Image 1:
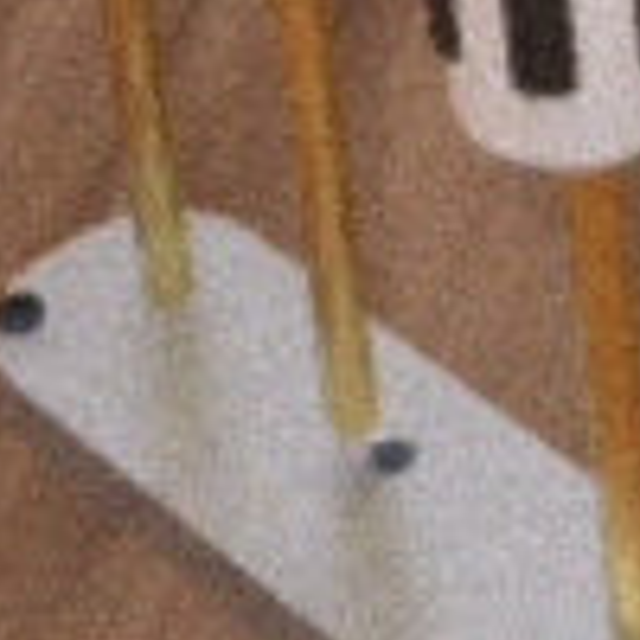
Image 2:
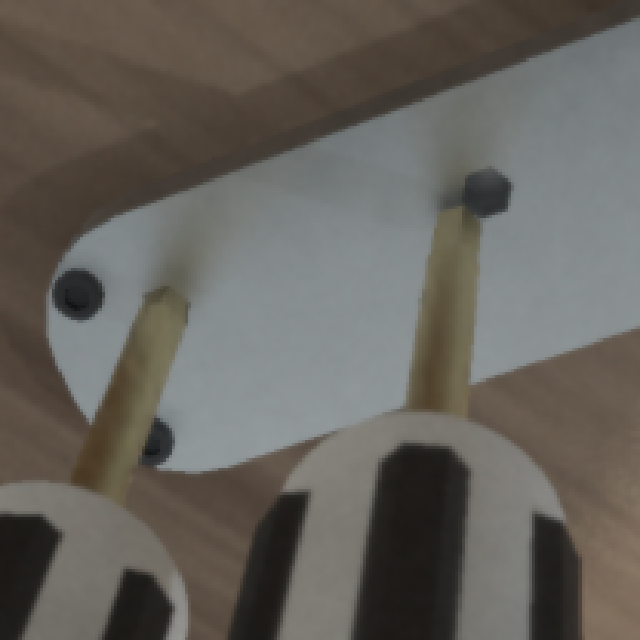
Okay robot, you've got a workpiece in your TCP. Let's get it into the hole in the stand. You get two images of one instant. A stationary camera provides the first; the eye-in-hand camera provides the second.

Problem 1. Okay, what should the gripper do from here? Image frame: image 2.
Roll the workpiece 3 degrees anticlockwise, as seen from its back end. Move the workpiece 2.5 mm to the right and 2.6 mm toward the viewer. Then slide it straight in.

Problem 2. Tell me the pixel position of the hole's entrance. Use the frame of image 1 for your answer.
(392, 456)

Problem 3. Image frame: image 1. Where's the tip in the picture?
(353, 422)

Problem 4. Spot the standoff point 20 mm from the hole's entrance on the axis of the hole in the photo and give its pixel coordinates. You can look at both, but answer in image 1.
(368, 276)

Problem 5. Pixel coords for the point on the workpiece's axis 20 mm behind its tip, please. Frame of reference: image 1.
(328, 239)

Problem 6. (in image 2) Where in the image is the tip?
(457, 229)

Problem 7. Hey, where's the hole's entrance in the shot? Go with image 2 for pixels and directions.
(486, 193)

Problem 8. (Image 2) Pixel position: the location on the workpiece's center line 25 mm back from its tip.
(444, 332)

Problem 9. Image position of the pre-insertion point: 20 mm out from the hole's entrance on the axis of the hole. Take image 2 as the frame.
(482, 271)

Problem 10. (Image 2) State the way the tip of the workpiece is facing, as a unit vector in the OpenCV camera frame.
[0.07, -0.58, 0.81]

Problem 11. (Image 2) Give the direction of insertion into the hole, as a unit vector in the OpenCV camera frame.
[0.06, -0.59, 0.81]

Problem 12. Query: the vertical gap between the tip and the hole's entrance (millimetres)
2.8

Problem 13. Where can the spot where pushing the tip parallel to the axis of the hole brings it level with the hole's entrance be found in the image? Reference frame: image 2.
(458, 219)

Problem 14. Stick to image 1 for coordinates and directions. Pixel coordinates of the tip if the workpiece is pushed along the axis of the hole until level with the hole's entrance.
(356, 446)
